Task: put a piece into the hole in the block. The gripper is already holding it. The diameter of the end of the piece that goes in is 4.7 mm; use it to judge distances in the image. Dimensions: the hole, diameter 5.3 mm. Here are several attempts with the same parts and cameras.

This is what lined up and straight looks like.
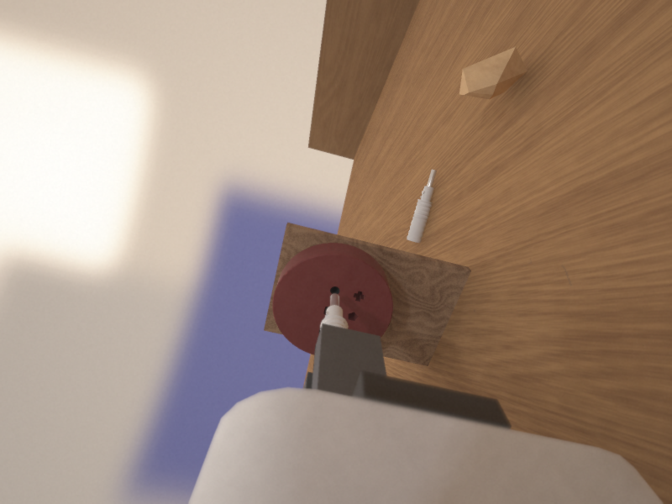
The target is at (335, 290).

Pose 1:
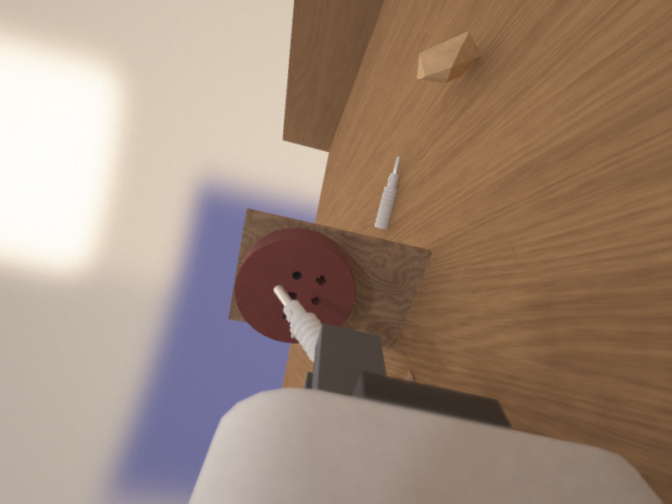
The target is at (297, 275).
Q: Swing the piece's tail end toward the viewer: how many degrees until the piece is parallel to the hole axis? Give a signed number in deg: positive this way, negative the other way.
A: +7
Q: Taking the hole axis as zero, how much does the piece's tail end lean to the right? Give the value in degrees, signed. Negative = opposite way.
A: +31
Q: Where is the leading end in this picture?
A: (277, 288)

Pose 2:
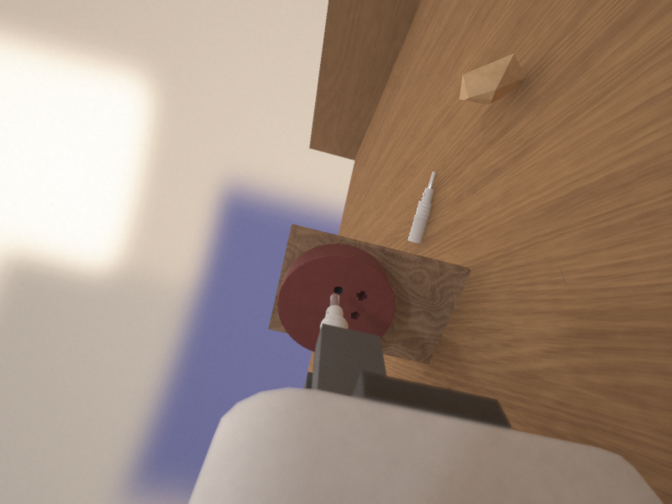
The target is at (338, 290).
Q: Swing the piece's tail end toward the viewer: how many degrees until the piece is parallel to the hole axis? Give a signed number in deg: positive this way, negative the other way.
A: 0
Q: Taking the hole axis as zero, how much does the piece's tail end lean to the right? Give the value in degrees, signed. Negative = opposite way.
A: 0
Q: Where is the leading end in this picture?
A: (335, 297)

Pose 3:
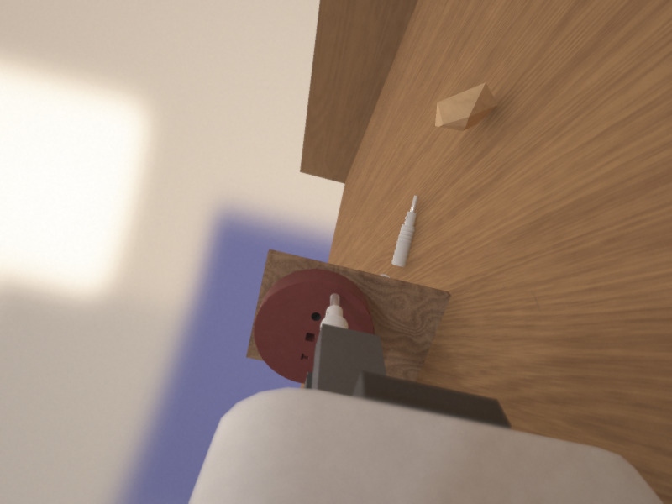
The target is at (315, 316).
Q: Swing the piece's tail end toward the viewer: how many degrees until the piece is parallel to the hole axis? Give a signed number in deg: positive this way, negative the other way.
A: +4
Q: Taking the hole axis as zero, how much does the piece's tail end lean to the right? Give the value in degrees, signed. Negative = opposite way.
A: -1
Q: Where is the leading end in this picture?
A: (334, 297)

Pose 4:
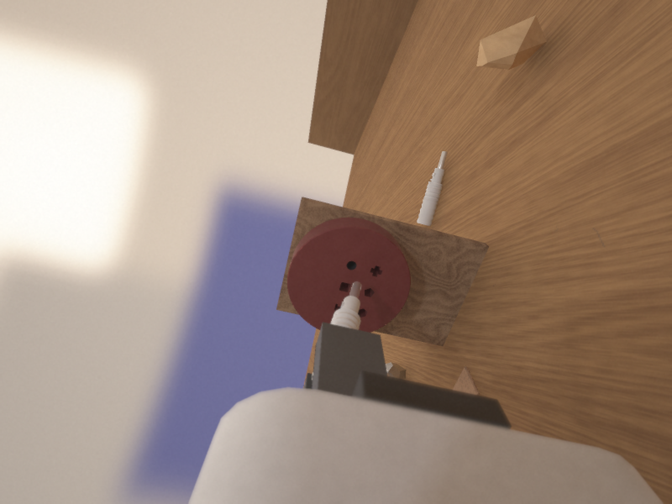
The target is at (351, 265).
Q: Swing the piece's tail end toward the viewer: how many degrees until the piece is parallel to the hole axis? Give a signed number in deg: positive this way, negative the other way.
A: +6
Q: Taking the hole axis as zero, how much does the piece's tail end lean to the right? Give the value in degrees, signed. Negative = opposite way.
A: -14
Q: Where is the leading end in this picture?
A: (357, 285)

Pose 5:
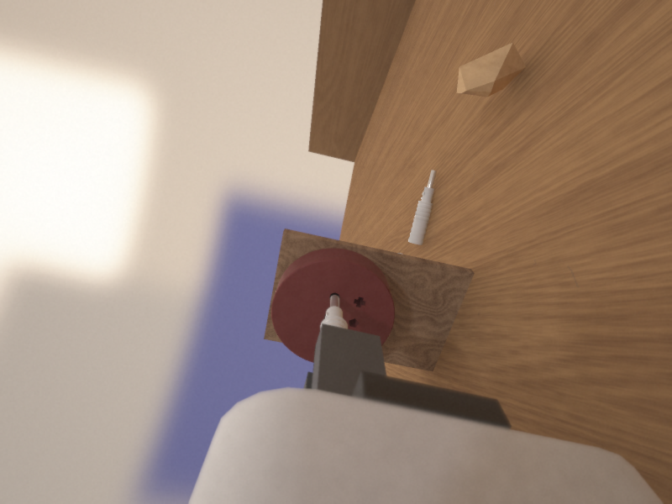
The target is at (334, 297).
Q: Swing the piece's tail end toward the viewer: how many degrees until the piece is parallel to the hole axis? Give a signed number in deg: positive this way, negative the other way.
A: 0
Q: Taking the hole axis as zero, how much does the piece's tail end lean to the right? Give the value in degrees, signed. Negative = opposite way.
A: 0
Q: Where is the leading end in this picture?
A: (334, 298)

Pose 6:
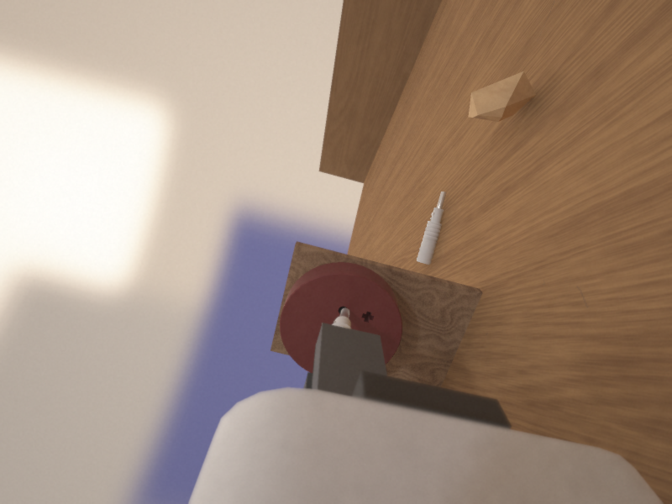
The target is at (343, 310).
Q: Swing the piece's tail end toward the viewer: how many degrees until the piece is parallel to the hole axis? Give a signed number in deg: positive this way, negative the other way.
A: -5
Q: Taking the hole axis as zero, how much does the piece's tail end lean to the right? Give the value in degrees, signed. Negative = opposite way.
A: -5
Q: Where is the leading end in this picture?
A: (345, 311)

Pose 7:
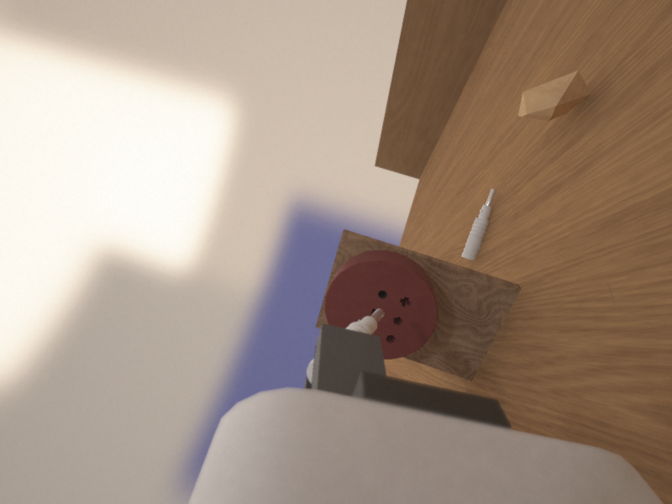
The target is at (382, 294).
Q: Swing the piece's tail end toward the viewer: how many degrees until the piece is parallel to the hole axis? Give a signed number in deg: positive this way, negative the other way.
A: -3
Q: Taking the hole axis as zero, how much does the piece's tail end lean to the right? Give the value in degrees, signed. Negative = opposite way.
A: -17
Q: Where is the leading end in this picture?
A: (380, 312)
